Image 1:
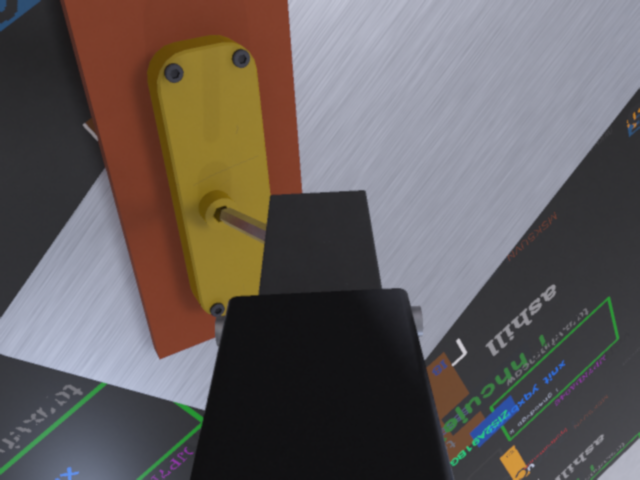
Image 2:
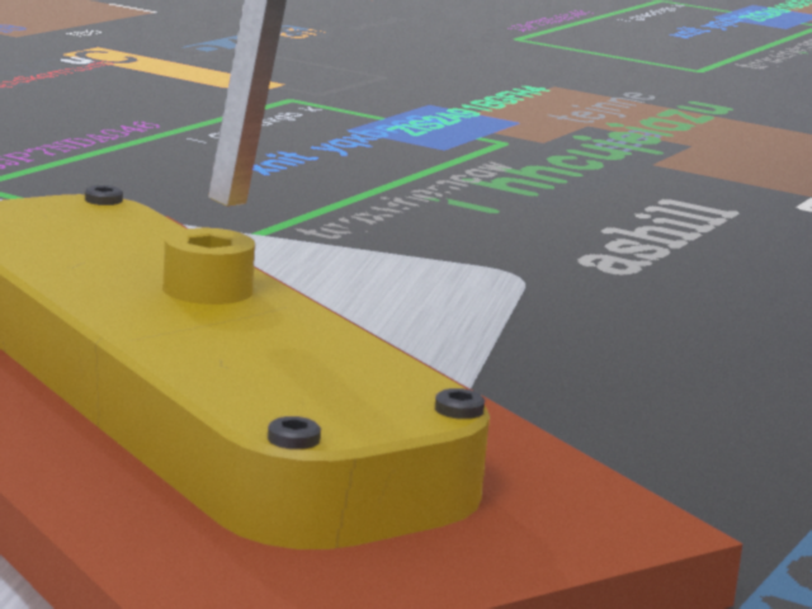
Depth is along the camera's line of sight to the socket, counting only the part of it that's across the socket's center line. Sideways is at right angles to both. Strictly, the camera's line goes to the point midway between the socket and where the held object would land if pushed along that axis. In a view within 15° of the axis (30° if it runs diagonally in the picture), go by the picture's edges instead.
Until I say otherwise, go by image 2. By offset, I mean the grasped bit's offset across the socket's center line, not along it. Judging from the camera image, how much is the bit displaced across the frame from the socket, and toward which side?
1.9 mm toward the right
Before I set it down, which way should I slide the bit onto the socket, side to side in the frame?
Left
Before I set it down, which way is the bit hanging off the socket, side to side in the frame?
Right
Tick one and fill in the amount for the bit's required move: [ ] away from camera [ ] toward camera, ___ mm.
Away from camera, 2.4 mm
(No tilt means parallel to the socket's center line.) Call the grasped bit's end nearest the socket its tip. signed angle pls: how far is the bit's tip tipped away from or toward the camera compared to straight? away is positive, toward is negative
+15°
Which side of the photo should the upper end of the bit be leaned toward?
The left.
